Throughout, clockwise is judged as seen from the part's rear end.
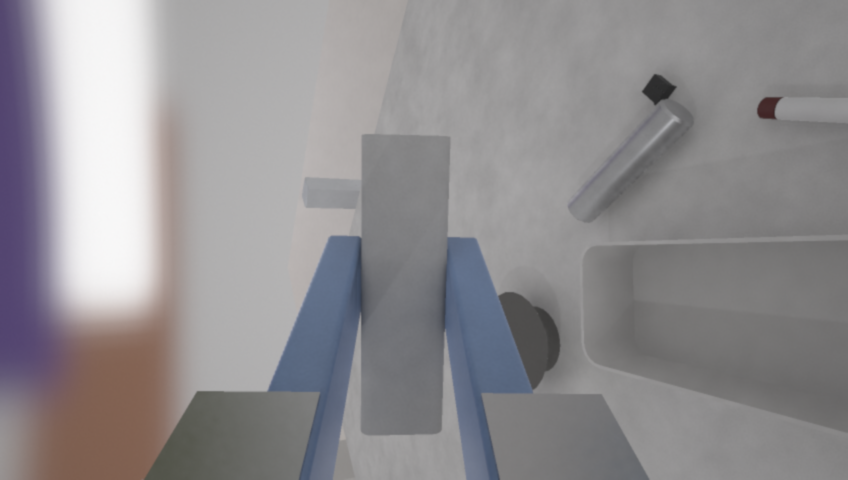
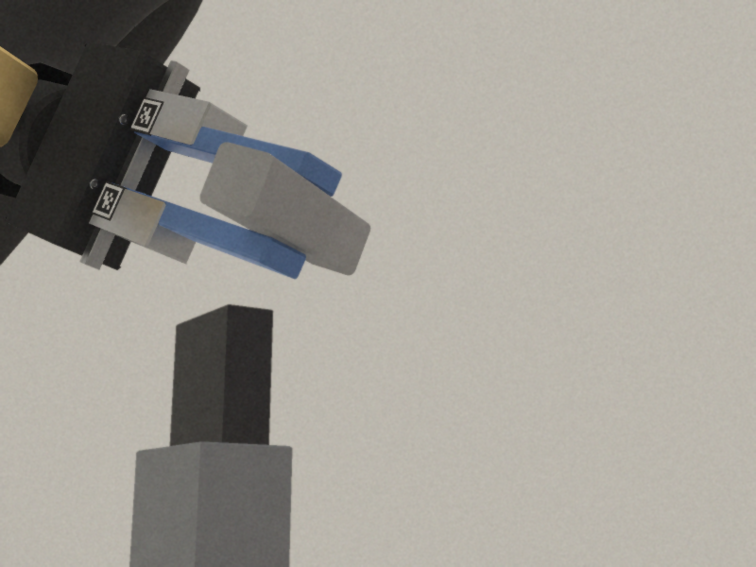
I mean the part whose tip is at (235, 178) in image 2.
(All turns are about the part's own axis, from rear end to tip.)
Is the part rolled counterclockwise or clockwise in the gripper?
Clockwise

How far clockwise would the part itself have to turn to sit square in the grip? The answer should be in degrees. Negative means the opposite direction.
-3
